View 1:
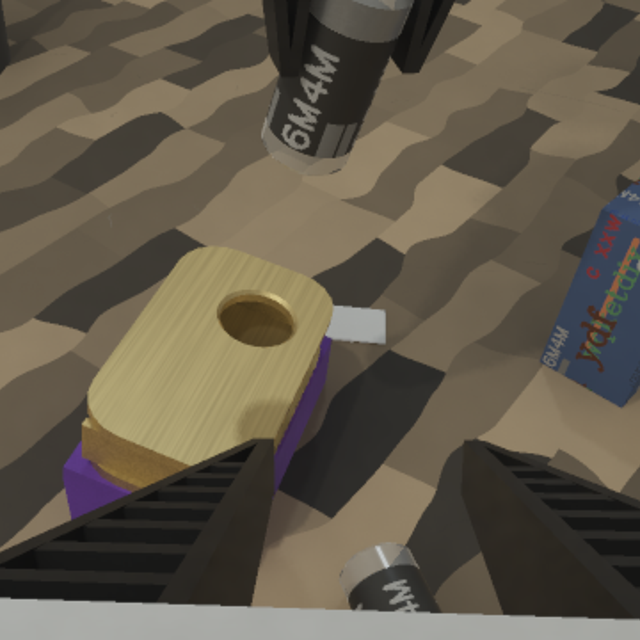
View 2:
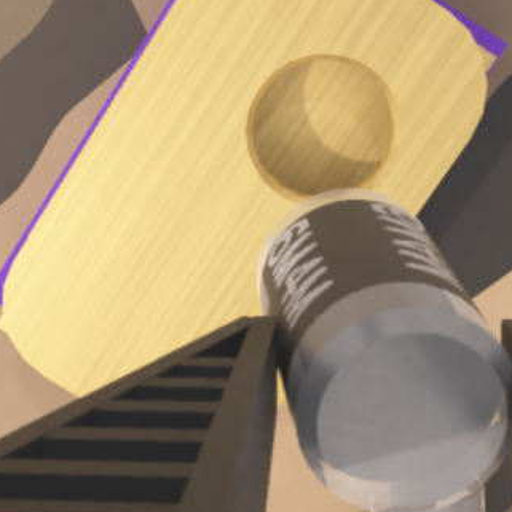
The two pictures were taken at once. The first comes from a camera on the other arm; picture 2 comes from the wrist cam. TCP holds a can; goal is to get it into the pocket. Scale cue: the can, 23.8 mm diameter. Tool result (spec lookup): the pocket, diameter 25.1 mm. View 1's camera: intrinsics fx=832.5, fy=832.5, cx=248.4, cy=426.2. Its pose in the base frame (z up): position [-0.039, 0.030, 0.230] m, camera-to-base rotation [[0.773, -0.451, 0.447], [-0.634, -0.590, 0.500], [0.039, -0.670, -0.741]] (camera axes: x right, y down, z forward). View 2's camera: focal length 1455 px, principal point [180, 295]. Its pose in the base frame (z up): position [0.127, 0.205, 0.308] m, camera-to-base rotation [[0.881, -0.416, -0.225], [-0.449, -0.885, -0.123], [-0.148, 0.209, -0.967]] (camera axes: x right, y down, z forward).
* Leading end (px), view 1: [302, 151]
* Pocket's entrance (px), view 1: [257, 317]
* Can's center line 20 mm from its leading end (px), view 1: [327, 84]
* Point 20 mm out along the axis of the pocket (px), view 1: [268, 271]
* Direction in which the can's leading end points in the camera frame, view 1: [-0.25, 0.58, 0.78]
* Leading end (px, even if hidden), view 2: [343, 269]
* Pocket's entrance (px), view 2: [323, 131]
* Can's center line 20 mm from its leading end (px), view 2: [368, 323]
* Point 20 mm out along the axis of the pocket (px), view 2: [330, 152]
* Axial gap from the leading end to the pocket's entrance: 67.1 mm
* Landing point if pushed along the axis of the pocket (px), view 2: [317, 170]
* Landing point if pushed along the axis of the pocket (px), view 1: [259, 332]
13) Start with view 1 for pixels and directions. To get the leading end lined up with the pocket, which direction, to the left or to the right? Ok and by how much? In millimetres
1.8 mm left
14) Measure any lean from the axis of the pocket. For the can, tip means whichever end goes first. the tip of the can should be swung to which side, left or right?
right
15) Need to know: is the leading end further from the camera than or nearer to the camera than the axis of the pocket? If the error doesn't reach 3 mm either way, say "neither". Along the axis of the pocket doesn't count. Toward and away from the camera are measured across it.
Nearer
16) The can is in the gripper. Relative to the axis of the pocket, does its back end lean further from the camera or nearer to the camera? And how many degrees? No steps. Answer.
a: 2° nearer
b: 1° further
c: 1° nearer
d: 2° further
a
